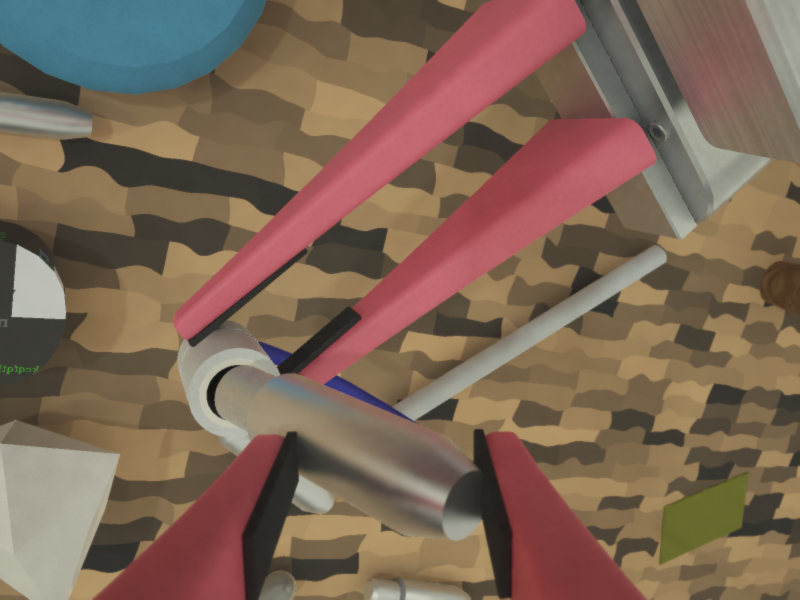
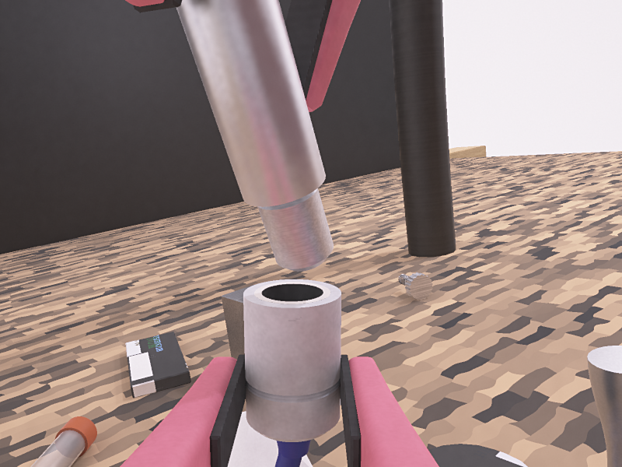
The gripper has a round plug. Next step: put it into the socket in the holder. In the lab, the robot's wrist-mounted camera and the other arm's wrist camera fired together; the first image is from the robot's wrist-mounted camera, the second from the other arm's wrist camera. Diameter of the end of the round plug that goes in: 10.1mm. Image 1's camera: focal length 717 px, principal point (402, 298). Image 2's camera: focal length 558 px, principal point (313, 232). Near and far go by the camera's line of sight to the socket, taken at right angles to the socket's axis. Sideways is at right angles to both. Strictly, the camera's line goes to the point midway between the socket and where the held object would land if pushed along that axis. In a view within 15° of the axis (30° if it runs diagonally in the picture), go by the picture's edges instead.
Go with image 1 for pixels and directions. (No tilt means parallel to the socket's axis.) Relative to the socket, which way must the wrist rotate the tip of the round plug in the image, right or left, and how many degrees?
Right, 20.3 degrees

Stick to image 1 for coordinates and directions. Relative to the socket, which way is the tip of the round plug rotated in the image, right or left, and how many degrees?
Left, 20.3 degrees

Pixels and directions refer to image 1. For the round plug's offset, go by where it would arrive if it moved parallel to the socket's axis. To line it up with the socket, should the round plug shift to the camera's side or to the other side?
the other side

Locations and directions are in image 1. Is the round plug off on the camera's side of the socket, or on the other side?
the camera's side

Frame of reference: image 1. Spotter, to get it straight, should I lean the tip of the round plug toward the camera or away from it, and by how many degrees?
Away from the camera, 10.2°

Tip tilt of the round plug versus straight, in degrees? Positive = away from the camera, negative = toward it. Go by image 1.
-10.2°
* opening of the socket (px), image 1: (236, 393)
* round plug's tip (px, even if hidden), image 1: (236, 391)
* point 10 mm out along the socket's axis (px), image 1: (246, 411)
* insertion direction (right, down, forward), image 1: [-0.37, -0.20, 0.91]
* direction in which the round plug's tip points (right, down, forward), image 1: [-0.70, -0.18, 0.69]
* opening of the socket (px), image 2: (292, 292)
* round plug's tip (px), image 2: (306, 259)
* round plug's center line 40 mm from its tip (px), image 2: (232, 17)
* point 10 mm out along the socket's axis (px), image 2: (292, 235)
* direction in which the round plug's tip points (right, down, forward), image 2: [0.25, 0.85, 0.45]
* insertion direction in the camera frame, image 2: [0.00, 0.98, 0.18]
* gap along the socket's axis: 6.0 mm
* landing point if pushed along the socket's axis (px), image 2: (306, 293)
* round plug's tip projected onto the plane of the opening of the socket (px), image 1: (231, 380)

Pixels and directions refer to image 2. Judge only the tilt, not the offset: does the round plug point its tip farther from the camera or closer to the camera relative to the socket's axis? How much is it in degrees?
farther, 17.1°

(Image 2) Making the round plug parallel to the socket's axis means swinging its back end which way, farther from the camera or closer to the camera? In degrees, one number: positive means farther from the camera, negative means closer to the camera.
17.1

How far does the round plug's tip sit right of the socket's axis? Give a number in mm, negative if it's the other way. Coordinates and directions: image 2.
2.5

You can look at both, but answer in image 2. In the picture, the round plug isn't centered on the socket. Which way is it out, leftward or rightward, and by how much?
Rightward, 2.5 mm
